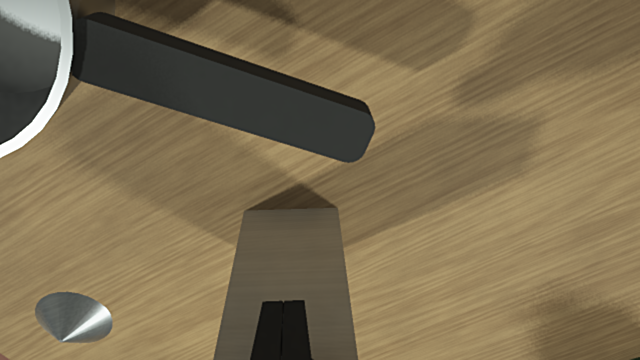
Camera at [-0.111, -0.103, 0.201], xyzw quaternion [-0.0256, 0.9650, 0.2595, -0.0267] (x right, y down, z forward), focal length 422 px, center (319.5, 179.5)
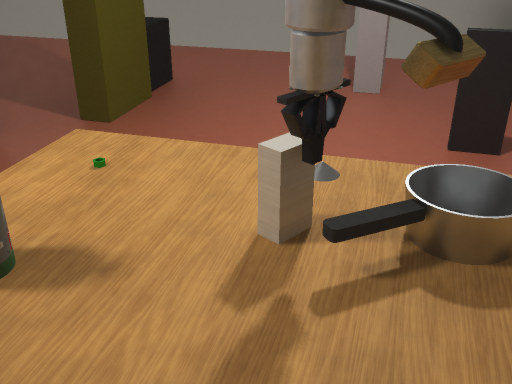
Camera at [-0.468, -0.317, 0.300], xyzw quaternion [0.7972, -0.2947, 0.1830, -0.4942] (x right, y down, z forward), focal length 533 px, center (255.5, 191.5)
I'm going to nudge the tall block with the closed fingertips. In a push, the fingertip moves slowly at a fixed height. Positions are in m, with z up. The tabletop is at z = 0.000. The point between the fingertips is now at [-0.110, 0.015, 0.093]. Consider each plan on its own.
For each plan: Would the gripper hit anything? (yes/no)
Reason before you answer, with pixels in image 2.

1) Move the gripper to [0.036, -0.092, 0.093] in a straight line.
Path of the gripper's tip: [312, 160] to [489, 155]
Height above the table: 0.093 m to 0.093 m
Nothing is in the way.
Answer: no

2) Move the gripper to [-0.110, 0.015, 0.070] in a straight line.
Path of the gripper's tip: [312, 160] to [311, 182]
Height above the table: 0.093 m to 0.070 m
Nothing is in the way.
Answer: no
